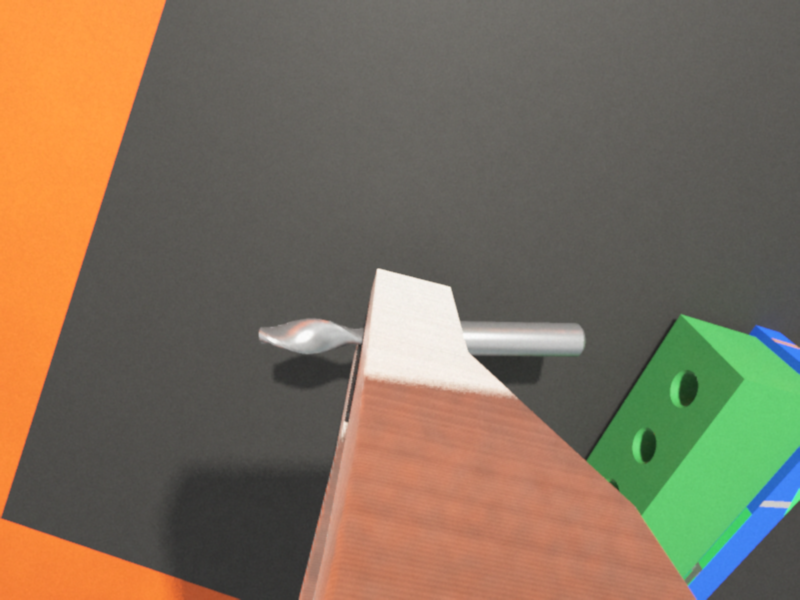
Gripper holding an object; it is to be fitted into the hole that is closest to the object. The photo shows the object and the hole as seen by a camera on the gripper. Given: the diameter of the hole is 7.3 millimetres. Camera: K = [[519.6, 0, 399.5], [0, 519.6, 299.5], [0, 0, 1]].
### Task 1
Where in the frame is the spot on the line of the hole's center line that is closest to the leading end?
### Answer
[570, 356]

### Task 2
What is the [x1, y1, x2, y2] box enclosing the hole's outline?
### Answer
[672, 372, 696, 405]

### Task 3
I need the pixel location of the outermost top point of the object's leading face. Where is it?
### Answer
[579, 326]

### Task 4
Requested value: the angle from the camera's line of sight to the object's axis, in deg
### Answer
64°

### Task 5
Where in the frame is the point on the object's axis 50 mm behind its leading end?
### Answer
[334, 336]

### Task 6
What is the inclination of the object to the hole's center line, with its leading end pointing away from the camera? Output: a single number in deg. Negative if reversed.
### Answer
-1

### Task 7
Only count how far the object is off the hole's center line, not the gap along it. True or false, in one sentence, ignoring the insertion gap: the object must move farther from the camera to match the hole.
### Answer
True, it must move farther from the camera.

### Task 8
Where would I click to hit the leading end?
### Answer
[579, 340]

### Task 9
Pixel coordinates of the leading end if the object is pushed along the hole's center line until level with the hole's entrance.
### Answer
[694, 373]

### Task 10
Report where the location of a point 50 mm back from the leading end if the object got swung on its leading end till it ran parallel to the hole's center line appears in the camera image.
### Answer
[344, 272]

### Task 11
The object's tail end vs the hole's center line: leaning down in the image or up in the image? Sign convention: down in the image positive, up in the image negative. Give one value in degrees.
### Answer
14

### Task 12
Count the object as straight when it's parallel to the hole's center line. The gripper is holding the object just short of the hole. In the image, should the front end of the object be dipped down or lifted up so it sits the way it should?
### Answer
down

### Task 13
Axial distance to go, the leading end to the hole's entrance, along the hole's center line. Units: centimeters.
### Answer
2.71 cm

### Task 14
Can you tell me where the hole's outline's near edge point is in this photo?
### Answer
[695, 392]

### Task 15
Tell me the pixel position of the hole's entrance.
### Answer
[683, 388]

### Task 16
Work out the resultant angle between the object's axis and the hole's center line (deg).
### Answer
14°
